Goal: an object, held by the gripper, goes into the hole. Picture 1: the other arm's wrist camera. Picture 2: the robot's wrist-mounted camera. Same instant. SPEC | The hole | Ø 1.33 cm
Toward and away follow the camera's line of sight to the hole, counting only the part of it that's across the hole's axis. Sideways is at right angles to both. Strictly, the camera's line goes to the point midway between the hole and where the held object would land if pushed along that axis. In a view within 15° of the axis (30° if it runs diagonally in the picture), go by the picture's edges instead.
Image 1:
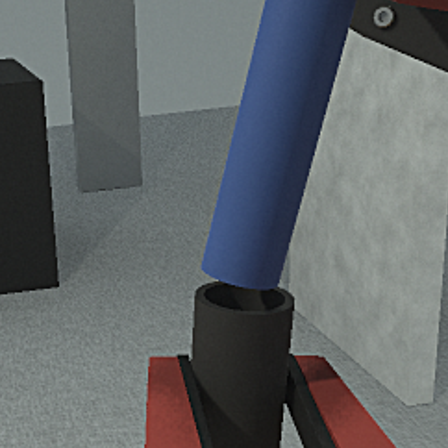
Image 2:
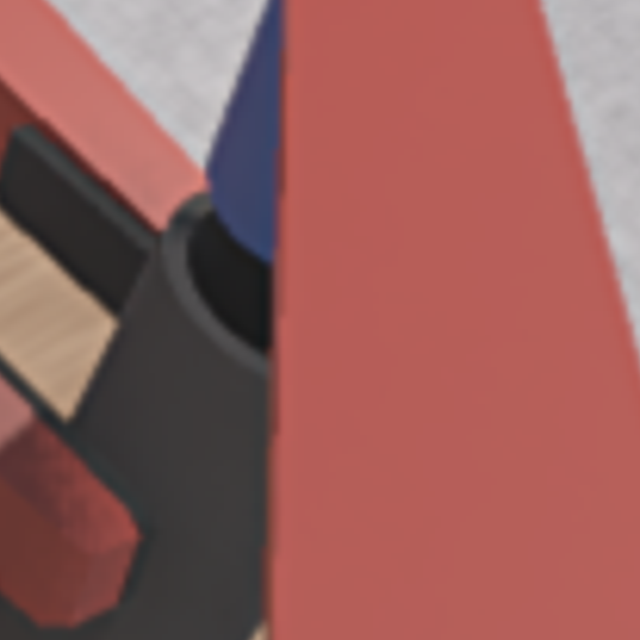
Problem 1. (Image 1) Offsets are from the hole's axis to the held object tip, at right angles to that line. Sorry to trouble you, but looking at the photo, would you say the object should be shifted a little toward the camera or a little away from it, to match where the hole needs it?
away
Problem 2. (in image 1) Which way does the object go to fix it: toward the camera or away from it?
Away from the camera, 2.9 mm.
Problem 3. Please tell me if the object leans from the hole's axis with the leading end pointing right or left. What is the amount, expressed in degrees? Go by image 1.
9° left
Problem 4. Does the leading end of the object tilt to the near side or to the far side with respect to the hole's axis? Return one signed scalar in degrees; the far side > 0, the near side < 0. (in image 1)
-3
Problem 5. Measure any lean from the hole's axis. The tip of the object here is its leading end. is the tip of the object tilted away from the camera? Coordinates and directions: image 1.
no
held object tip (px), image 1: (239, 275)
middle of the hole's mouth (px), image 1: (244, 296)
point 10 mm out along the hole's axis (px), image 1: (248, 239)
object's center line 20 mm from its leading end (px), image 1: (270, 154)
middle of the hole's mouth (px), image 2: (288, 286)
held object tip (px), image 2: (306, 192)
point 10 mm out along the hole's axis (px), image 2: (351, 166)
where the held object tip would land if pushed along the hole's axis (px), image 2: (277, 247)
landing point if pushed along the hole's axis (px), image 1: (237, 302)
